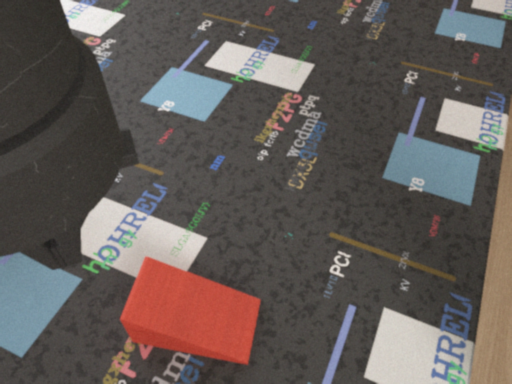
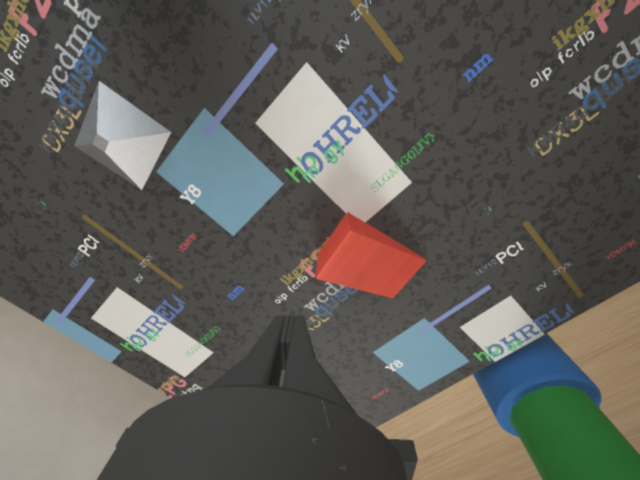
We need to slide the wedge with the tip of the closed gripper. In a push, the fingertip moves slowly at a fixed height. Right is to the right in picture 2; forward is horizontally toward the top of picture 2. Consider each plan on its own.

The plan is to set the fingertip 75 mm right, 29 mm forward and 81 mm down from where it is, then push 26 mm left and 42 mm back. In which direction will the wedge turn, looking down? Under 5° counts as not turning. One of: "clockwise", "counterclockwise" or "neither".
clockwise

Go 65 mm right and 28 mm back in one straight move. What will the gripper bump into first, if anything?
Nothing
